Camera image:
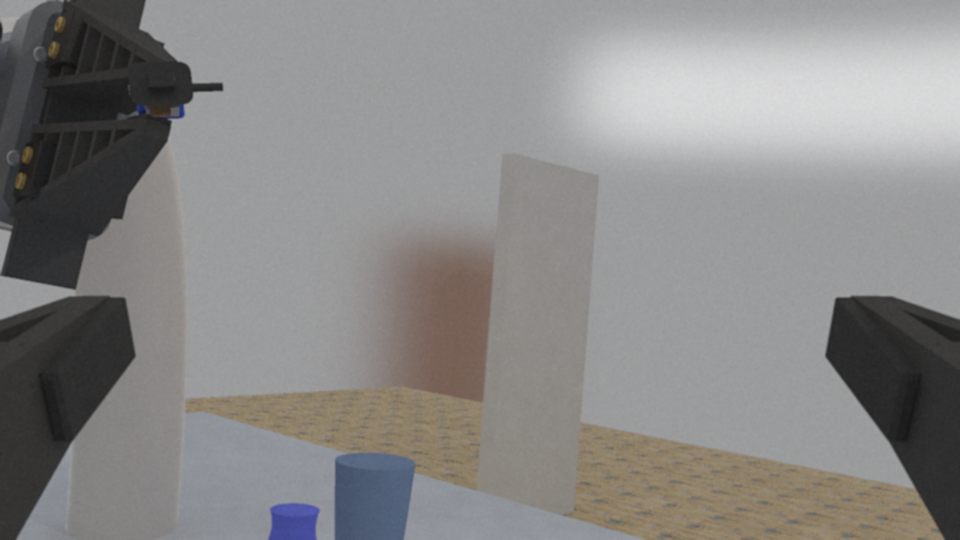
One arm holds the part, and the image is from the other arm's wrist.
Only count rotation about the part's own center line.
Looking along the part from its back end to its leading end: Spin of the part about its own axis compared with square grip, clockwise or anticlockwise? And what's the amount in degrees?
Clockwise, 18 deg
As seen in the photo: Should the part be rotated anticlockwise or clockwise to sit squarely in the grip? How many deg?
Clockwise, 18 deg
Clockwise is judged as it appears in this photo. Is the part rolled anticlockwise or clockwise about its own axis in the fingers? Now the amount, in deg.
Anticlockwise, 18 deg
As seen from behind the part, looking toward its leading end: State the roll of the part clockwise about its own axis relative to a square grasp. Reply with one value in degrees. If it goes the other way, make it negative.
+18
